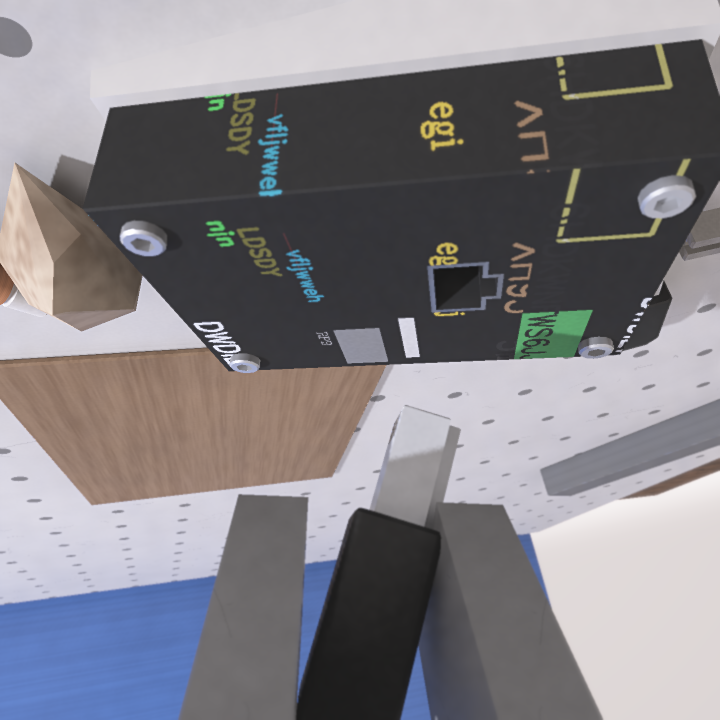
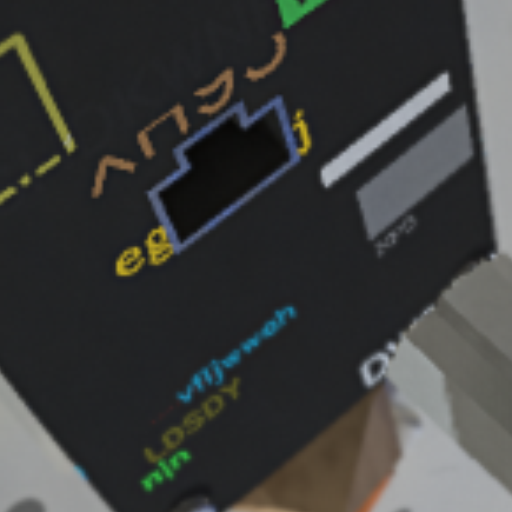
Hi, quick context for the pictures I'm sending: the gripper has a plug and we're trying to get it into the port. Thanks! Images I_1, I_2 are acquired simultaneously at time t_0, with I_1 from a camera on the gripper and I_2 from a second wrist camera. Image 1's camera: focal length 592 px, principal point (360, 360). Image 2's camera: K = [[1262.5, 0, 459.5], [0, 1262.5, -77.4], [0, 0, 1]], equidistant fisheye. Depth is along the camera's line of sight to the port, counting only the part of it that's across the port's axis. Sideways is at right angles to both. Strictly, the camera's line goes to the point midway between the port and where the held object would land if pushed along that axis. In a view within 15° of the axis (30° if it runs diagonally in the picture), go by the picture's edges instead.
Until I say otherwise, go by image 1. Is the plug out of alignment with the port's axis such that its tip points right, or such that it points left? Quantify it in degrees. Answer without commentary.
16 deg right

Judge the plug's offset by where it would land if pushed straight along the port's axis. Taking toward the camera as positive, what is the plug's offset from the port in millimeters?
-5 mm

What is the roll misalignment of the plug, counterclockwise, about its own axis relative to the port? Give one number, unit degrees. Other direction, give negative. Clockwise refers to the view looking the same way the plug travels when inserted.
-14

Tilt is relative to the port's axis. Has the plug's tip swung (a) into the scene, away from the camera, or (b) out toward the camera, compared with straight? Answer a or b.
b

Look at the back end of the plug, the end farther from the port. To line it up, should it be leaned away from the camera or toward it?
Toward it
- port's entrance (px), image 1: (458, 288)
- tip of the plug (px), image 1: (420, 420)
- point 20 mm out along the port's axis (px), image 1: (464, 417)
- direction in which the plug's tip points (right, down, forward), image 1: [0.28, -0.90, 0.33]
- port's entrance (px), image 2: (226, 175)
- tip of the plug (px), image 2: (442, 311)
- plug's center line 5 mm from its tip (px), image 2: (489, 355)
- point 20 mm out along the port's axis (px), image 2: (394, 324)
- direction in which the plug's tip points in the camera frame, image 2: [-0.72, -0.59, 0.37]
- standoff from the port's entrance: 19 mm
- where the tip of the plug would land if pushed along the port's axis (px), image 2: (291, 184)
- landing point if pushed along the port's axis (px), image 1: (418, 308)
